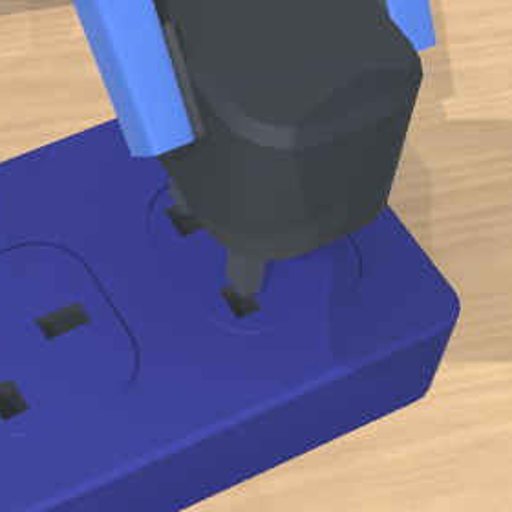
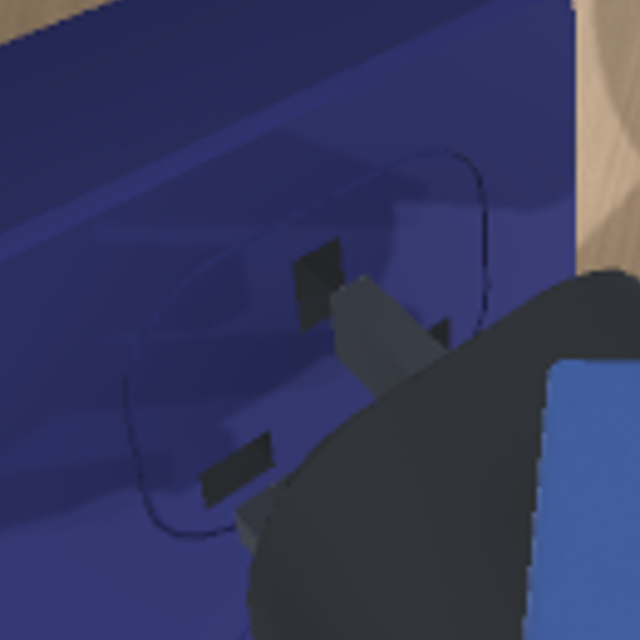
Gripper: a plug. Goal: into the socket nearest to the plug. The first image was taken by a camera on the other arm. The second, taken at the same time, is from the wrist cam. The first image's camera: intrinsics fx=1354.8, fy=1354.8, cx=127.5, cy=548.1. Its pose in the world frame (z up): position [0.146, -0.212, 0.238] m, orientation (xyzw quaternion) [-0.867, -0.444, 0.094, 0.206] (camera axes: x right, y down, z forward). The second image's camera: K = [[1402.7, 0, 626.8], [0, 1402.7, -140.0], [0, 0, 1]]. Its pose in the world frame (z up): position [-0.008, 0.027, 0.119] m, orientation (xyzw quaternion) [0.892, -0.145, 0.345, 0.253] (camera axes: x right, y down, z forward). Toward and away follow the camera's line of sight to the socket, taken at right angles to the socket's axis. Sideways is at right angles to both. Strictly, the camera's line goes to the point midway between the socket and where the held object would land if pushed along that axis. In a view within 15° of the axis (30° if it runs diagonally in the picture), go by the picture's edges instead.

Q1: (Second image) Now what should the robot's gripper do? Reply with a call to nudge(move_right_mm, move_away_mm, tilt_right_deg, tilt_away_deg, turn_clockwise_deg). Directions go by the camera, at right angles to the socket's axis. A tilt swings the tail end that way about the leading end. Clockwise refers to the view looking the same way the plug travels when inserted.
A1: nudge(0.0, 0.0, 0, 0, 0)
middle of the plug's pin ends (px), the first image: [256, 224]
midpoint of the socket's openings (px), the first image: [253, 240]
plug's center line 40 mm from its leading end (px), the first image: [281, 67]
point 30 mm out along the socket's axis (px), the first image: [271, 131]
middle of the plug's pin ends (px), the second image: [353, 369]
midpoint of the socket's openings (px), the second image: [326, 341]
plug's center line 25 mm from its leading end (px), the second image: [518, 539]
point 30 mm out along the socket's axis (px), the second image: [519, 540]
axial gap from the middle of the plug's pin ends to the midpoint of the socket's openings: 0.0048 m
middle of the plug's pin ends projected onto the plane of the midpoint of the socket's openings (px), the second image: [326, 341]
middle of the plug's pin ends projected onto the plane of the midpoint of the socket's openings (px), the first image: [253, 240]
